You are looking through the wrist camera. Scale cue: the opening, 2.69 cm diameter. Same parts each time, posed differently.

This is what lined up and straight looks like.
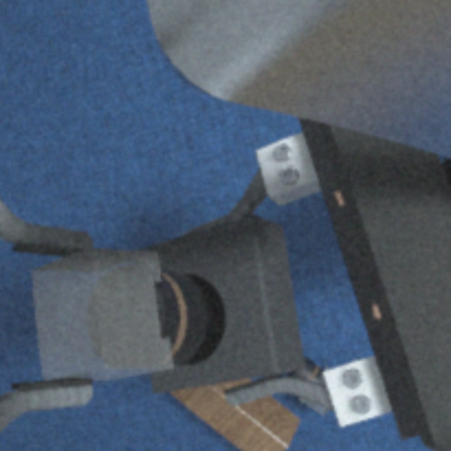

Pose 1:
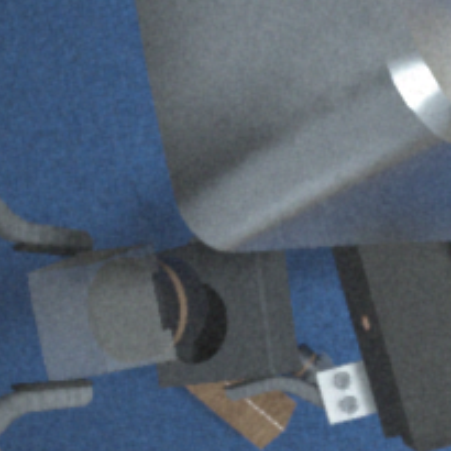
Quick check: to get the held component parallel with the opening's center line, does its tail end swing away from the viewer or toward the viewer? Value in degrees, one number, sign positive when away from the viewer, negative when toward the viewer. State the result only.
-0.2

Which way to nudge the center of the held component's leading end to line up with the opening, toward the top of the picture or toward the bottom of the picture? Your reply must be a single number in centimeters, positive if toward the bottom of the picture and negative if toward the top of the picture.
0.57

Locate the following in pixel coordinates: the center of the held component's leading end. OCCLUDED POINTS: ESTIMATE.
x=170, y=303

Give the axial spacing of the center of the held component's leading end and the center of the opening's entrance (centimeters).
2.12 cm

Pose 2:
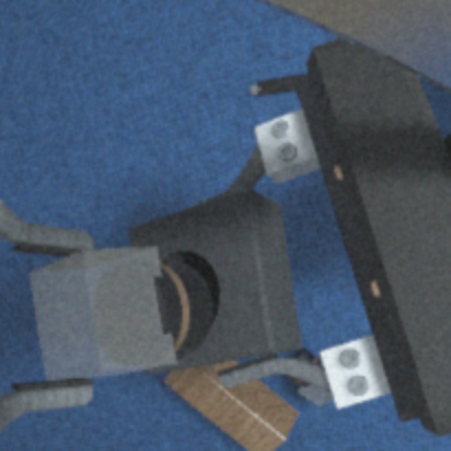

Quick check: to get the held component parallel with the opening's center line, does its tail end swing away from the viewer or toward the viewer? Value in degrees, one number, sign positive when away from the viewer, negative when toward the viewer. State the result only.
-3.8

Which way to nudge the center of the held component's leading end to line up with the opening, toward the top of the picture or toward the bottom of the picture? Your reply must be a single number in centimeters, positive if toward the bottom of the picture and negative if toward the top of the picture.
-0.37

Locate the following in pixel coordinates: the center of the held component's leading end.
x=177, y=309

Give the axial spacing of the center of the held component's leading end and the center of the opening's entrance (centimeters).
0.41 cm

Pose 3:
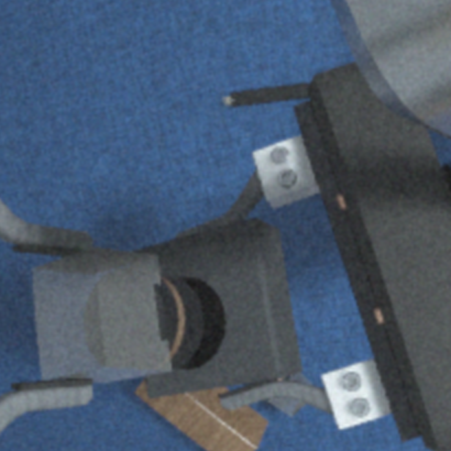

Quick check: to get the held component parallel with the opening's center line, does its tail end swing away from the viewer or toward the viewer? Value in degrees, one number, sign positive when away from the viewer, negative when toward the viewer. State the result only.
-2.5

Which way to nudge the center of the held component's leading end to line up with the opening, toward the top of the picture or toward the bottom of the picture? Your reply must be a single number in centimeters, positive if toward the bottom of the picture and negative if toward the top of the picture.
-0.03

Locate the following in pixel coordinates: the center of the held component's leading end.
x=166, y=324

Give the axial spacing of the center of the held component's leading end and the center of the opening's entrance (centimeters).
0.53 cm

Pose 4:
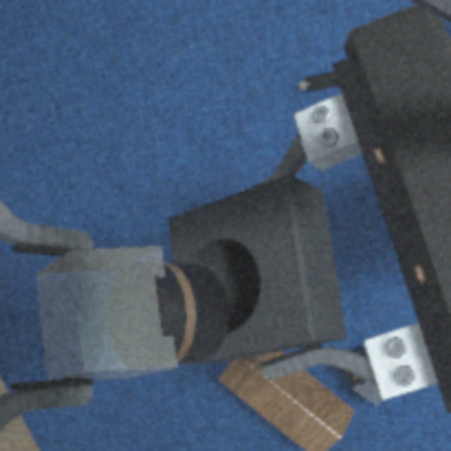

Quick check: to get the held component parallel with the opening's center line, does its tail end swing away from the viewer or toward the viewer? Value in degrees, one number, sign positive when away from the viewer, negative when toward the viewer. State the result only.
-11.4

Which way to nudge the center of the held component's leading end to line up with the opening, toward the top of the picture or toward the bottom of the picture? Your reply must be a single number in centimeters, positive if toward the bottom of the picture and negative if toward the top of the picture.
-0.79

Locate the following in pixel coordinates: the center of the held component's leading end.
x=197, y=312

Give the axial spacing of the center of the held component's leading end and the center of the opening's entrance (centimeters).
0.87 cm

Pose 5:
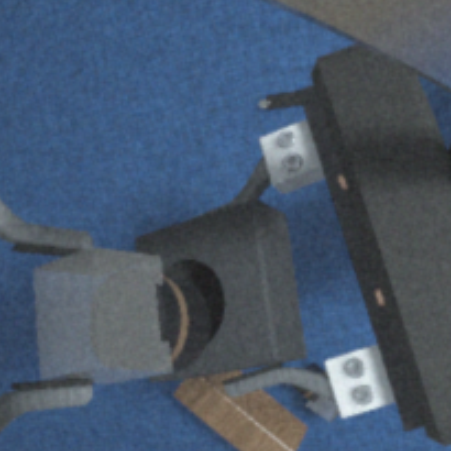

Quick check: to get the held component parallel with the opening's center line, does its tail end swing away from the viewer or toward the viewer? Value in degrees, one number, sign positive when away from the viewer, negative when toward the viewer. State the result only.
-0.7

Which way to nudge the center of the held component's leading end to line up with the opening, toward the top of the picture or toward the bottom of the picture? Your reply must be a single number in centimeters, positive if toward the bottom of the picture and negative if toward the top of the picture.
-0.59

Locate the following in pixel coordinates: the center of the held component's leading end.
x=173, y=325

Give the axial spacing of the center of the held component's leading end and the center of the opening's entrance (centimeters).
0.51 cm
